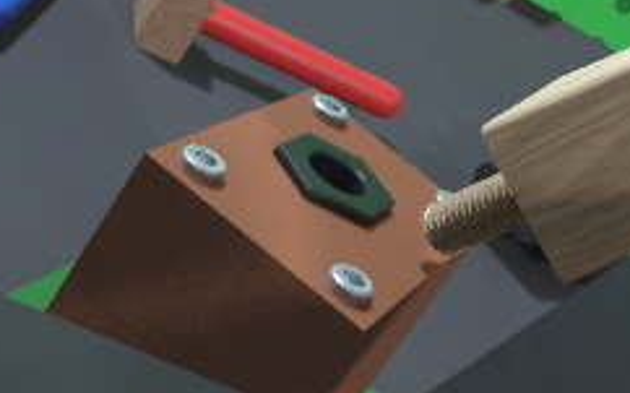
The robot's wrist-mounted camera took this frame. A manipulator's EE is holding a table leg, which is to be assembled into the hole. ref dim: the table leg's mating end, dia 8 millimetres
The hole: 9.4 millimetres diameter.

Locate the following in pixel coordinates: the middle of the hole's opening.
[339, 172]
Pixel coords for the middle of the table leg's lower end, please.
[442, 229]
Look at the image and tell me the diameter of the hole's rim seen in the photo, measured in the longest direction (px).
65 px
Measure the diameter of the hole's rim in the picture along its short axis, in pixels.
26 px
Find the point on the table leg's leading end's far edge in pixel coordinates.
[455, 216]
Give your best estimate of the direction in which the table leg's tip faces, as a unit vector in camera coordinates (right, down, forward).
[-0.70, 0.38, 0.60]
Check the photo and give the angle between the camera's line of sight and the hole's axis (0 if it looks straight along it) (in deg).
66 deg
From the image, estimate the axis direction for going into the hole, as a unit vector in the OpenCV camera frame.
[-0.55, 0.79, 0.27]
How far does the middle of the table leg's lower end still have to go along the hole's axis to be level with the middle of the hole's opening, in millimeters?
3.0 mm
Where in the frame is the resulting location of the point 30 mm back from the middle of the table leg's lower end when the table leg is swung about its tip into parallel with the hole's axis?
[563, 61]
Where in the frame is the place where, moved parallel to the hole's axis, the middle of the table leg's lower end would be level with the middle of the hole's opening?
[430, 245]
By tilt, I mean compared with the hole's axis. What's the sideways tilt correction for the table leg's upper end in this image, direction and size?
Left, 21°
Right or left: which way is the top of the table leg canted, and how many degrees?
Right, 21 degrees
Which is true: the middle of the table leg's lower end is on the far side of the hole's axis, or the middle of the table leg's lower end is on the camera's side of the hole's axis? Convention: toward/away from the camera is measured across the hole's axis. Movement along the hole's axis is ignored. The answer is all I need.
Camera's side
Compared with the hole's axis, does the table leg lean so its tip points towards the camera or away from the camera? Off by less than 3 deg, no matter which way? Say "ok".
Away
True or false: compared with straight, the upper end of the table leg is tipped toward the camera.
True
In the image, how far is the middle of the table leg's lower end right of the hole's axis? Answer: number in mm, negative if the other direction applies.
16.6
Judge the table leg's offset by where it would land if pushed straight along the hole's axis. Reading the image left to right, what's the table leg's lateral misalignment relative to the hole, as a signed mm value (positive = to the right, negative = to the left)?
+16.6 mm
